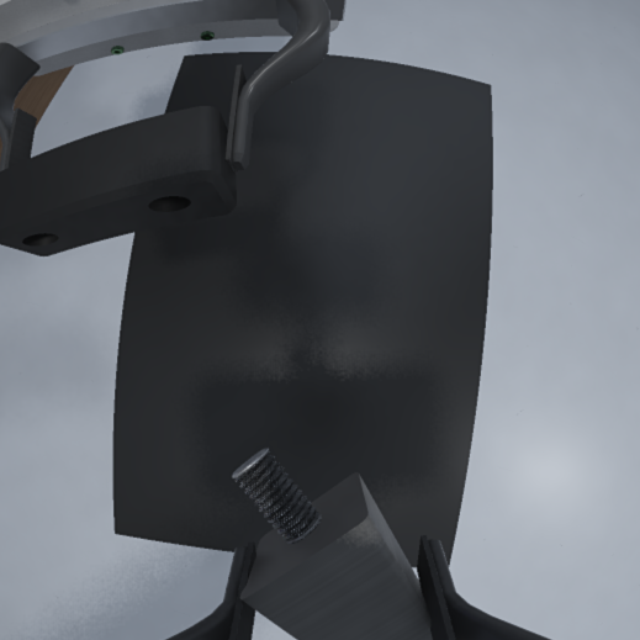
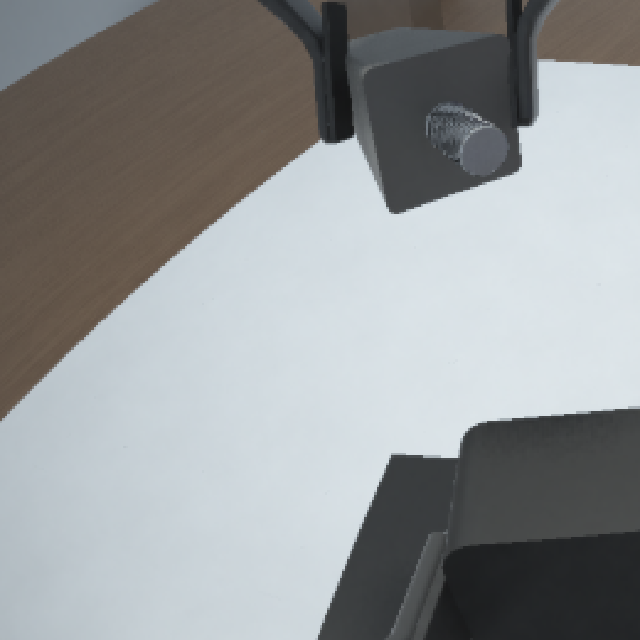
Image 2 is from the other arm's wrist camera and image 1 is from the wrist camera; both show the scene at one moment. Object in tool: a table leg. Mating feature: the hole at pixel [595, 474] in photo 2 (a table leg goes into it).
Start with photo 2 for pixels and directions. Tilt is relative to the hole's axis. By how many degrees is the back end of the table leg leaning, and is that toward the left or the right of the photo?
31°, toward the left.
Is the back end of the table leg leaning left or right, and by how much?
Left, 31°
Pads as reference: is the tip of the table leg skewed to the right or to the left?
Right
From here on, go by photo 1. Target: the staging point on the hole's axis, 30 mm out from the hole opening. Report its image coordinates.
x=174, y=314
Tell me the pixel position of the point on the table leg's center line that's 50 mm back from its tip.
x=383, y=621
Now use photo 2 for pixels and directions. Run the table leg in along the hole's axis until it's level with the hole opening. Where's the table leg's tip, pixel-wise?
x=417, y=375
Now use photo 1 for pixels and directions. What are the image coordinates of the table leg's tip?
x=249, y=461
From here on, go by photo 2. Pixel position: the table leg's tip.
x=484, y=151
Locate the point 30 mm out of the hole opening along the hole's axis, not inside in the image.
x=595, y=337
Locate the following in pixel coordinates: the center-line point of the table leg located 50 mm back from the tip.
x=399, y=88
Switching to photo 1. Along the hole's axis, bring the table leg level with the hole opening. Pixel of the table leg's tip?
x=225, y=162
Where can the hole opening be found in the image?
x=169, y=204
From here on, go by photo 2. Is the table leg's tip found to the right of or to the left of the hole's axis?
Left
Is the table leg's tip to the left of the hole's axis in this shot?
Yes
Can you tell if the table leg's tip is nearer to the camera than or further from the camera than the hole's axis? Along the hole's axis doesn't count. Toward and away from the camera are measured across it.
Nearer
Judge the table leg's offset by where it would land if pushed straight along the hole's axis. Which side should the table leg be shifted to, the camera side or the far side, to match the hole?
The far side, 12.7 mm.
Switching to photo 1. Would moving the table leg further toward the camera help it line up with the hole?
No
